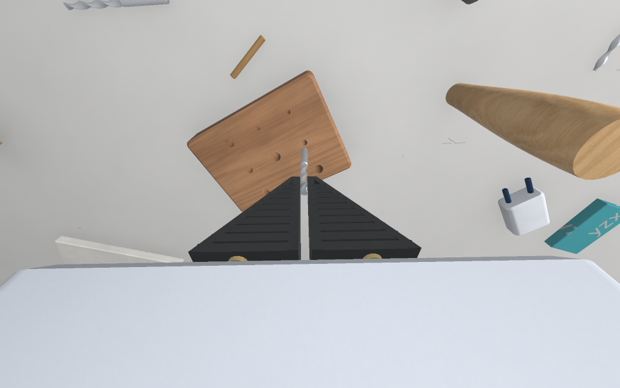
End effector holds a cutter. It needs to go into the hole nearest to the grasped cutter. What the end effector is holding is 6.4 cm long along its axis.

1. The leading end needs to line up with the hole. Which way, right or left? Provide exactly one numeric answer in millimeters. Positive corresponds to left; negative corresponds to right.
0.0
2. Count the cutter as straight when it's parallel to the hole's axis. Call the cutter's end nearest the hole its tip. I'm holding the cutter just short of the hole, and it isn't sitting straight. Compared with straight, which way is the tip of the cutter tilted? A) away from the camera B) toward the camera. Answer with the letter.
A
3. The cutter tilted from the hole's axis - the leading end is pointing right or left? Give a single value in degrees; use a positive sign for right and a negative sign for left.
0
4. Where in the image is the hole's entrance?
(304, 142)
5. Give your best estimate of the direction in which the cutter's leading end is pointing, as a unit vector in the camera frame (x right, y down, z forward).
[0.00, -0.49, 0.87]
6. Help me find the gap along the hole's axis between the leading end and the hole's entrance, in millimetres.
15.0 mm
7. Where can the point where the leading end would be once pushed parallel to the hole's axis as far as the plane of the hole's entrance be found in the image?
(304, 142)
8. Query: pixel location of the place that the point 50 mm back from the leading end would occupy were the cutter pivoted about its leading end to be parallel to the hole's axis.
(304, 187)
